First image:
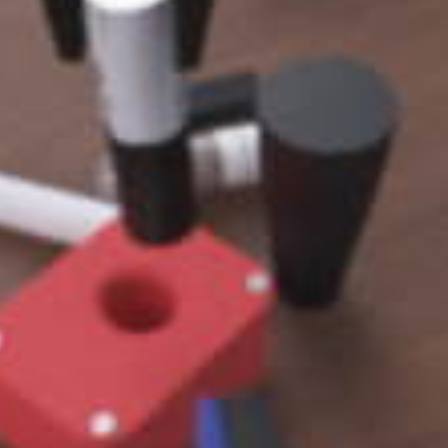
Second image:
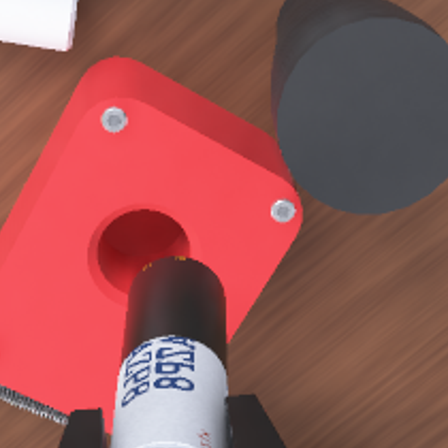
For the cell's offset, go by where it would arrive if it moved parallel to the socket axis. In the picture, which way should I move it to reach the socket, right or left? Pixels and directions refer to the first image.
left
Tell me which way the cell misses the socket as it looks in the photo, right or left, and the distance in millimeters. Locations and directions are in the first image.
Right, 6 millimeters
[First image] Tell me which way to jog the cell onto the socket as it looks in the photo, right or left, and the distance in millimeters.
Left, 6 millimeters
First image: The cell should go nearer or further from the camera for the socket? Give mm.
Nearer, 1 mm.
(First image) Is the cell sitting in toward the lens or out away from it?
out
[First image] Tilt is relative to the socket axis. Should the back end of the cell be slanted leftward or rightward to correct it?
It should be slanted rightward.
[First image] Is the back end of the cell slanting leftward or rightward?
It slants leftward.
